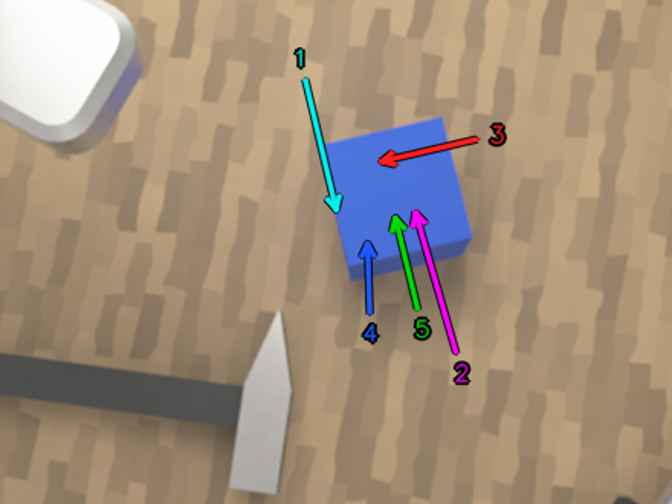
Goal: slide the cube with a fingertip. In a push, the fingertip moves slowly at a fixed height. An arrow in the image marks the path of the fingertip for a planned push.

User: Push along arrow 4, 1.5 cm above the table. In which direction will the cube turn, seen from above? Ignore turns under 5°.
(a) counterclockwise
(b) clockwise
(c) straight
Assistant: b
